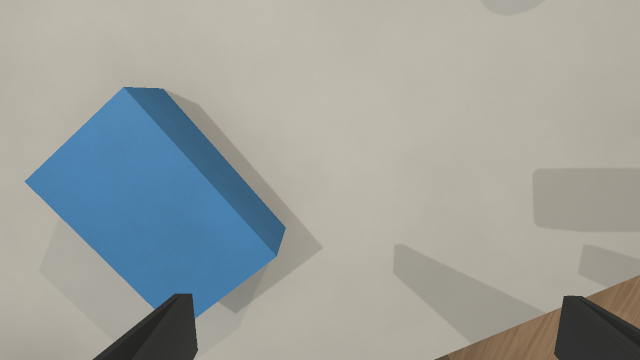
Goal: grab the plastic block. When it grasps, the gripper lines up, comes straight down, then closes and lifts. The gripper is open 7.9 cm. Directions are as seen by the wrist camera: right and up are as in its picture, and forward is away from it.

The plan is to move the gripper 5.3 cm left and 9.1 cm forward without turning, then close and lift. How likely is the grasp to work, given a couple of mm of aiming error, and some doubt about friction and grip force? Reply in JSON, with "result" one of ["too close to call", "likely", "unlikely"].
{"result": "unlikely"}

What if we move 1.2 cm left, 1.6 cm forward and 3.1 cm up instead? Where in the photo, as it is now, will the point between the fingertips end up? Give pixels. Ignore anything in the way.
[321, 180]

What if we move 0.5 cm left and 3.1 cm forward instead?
[342, 283]
